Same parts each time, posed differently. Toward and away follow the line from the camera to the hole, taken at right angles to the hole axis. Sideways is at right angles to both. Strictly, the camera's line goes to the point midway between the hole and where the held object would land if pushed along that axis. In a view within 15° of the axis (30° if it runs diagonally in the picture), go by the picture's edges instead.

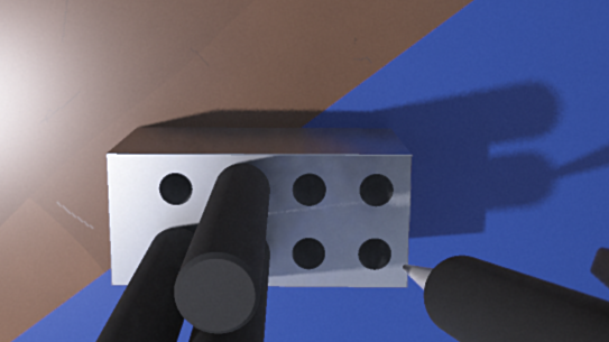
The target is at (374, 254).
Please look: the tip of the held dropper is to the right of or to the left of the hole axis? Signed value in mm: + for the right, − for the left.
7
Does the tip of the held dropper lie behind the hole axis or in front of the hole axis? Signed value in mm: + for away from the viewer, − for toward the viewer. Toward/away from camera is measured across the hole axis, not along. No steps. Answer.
-2

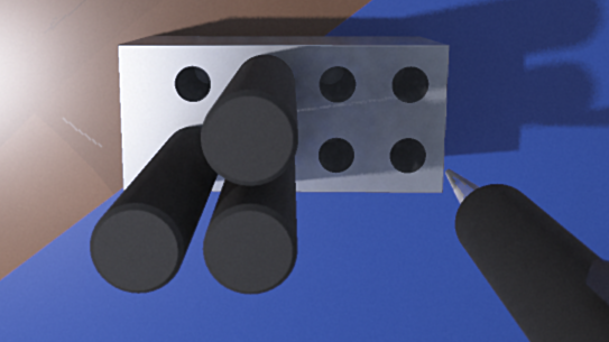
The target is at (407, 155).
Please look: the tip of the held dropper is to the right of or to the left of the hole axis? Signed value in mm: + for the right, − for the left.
10
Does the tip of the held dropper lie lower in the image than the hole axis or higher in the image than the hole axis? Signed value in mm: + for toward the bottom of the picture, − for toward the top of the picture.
3

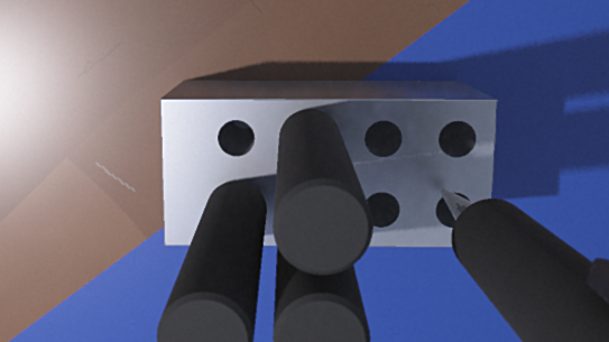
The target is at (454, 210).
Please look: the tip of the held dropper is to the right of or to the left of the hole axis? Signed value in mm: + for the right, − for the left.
-4
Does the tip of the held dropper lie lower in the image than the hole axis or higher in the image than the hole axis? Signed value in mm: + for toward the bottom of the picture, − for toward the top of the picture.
-6

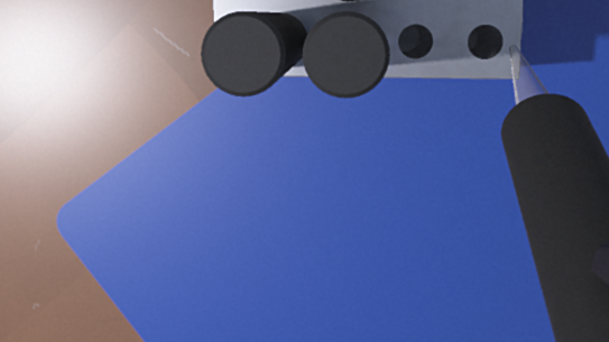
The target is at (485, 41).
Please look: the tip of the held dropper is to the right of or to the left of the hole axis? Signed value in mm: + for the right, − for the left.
2
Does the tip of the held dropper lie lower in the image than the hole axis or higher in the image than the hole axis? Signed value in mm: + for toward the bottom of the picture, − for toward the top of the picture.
0
